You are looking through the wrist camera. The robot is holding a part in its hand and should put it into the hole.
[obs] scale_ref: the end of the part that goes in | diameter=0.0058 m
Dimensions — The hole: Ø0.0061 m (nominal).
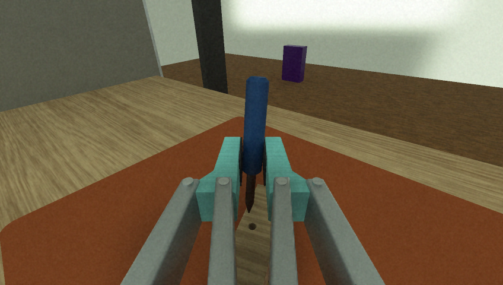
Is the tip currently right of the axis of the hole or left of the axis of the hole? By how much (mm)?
2.2 mm left
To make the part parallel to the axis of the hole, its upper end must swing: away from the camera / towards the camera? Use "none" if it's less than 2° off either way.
towards
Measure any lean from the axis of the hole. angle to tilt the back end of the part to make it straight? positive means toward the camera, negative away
+10°
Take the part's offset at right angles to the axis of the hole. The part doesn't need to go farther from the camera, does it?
Yes, it does.
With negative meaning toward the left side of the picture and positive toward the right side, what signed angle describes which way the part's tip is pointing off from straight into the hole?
-5°
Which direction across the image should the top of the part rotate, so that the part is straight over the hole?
Left
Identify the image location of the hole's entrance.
x=252, y=226
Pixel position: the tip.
x=248, y=212
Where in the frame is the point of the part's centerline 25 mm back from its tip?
x=251, y=180
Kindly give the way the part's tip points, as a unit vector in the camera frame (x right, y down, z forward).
[-0.06, 0.93, 0.37]
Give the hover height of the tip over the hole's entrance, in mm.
27.3
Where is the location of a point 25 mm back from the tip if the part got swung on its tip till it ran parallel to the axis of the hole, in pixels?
x=247, y=184
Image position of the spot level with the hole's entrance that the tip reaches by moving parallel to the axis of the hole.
x=249, y=237
